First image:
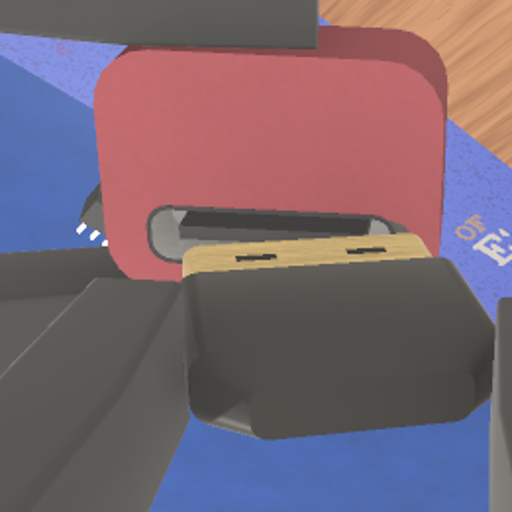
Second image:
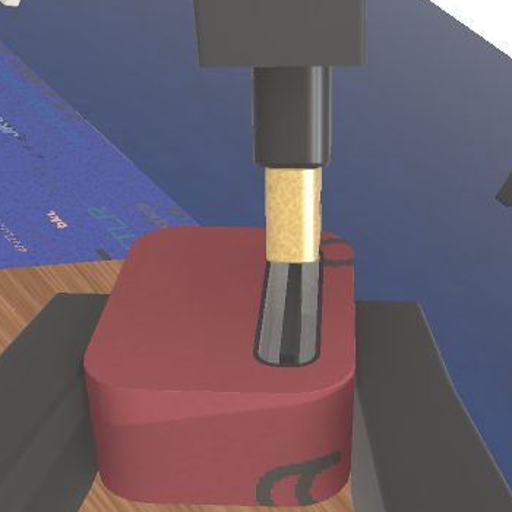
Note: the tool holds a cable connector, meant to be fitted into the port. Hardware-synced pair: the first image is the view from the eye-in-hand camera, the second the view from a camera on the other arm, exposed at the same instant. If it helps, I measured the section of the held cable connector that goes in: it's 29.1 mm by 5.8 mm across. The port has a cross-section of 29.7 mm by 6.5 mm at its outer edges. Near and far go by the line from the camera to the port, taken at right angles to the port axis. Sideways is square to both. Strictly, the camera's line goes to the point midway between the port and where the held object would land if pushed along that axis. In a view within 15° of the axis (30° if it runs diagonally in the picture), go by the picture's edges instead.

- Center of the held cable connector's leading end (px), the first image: (305, 261)
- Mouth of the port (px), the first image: (271, 239)
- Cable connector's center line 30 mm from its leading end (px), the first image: (352, 374)
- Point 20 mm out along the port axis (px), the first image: (243, 308)
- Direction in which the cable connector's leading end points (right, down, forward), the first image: [-0.26, -0.44, 0.86]
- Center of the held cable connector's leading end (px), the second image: (296, 242)
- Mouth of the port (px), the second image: (291, 299)
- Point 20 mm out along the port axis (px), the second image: (291, 145)
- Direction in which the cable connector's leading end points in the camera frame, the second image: [-0.01, 0.96, 0.29]
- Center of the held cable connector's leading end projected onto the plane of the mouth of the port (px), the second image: (296, 280)
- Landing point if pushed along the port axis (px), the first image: (311, 244)

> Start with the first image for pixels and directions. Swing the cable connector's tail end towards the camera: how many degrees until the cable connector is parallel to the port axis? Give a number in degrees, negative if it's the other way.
-7

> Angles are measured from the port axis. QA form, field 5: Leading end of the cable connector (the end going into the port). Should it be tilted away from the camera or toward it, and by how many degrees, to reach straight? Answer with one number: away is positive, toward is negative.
-7°

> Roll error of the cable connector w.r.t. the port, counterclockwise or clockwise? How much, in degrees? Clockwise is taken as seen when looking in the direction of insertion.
0°

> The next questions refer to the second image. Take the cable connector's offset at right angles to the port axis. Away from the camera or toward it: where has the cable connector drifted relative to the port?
Away from it
